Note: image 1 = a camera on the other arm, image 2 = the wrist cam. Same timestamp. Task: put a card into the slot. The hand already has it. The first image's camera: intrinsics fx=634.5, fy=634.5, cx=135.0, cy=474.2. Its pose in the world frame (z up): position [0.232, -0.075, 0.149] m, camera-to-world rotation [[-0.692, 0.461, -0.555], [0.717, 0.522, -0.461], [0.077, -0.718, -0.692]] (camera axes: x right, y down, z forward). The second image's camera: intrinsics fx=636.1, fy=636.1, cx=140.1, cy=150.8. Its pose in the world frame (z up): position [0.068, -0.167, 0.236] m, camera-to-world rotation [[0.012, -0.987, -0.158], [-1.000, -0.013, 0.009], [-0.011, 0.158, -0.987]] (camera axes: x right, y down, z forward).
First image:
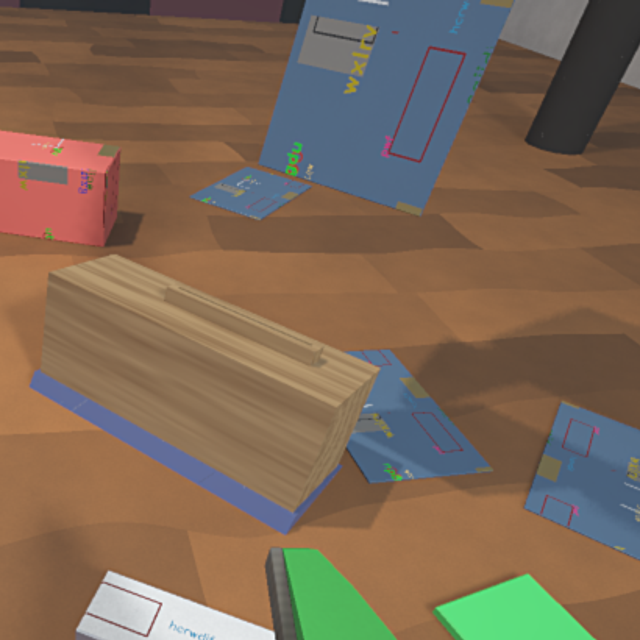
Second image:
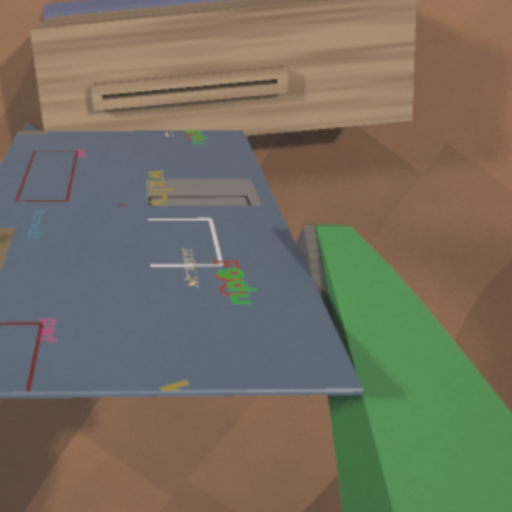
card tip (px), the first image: (333, 189)
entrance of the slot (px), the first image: (242, 315)
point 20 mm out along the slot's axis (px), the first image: (257, 258)
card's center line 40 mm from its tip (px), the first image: (392, 27)
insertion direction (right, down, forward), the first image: [-0.16, 0.78, 0.60]
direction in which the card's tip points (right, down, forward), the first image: [-0.21, 0.82, 0.53]
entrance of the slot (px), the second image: (189, 89)
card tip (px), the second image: (130, 132)
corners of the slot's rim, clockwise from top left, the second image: (103, 94), (275, 79), (275, 84), (104, 100)
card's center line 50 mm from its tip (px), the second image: (130, 237)
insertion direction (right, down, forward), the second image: [0.00, -0.29, 0.96]
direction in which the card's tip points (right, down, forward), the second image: [-0.01, -0.38, 0.92]
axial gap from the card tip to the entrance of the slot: 47 mm
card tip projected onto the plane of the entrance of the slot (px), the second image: (132, 92)
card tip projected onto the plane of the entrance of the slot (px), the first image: (285, 334)
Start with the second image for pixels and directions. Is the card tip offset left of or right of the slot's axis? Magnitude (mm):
left, 18 mm
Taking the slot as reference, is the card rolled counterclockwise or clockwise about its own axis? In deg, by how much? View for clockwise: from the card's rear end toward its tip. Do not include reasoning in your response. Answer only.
clockwise, 5 degrees
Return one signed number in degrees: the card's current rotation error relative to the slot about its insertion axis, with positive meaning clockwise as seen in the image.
5
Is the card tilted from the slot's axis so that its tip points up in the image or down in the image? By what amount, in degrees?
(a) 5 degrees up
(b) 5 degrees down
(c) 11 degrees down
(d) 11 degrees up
a
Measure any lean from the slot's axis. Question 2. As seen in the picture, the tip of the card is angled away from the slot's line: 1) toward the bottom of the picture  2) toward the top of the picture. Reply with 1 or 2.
2
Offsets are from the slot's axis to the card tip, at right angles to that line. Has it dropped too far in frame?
Yes
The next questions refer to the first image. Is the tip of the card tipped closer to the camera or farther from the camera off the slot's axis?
closer
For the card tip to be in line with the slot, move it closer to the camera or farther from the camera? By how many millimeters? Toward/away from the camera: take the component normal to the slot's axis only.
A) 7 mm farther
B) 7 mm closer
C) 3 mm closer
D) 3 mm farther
A
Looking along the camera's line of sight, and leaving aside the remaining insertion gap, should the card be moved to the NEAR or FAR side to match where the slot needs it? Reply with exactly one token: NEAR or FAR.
FAR
